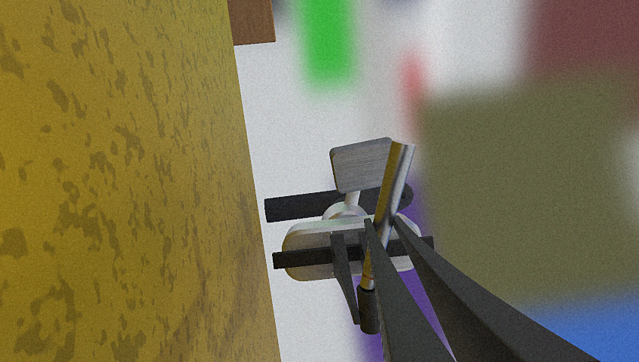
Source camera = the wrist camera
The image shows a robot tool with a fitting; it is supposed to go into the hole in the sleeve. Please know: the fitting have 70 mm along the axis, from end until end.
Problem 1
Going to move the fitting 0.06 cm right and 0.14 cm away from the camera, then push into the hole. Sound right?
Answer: No. Tilt the fitting's rear end 17 degrees left and 2 degrees towards the camera, pivoting on its tip. Then make that move, and push it straight in.
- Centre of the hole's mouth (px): (368, 287)
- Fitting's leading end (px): (366, 285)
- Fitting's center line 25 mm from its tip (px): (379, 238)
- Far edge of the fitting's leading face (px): (366, 281)
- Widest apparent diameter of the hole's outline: 17 px
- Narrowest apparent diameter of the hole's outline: 9 px
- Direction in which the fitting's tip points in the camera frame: [-0.19, 0.95, 0.26]
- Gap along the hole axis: 0.18 cm
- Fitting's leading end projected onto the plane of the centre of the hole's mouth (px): (367, 289)
